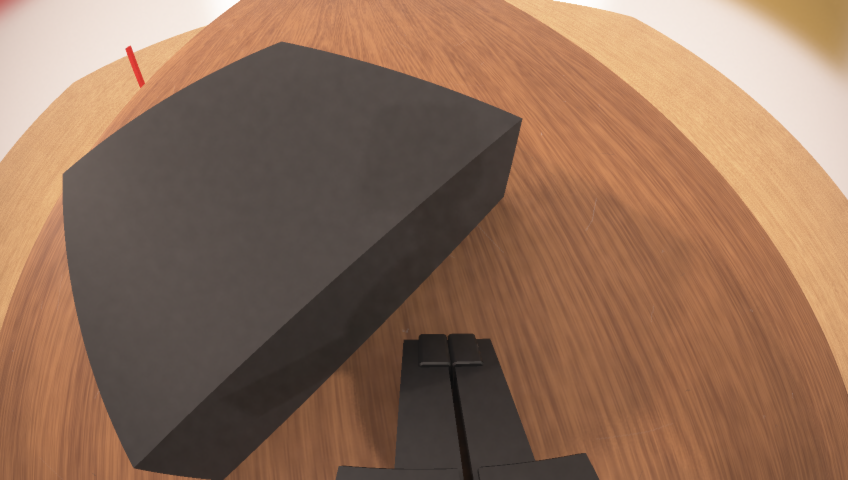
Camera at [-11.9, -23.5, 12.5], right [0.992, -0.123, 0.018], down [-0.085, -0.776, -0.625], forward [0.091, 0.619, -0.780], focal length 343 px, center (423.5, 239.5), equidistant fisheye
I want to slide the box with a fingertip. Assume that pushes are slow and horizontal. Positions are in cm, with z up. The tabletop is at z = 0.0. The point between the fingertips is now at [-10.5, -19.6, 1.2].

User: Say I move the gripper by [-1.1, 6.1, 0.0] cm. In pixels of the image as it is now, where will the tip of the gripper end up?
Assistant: [398, 224]

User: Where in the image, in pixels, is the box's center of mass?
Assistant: [240, 175]

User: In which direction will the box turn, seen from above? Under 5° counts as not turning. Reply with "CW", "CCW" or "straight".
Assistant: CCW

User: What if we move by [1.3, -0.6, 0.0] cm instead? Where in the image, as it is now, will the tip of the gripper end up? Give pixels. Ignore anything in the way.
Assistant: [484, 364]
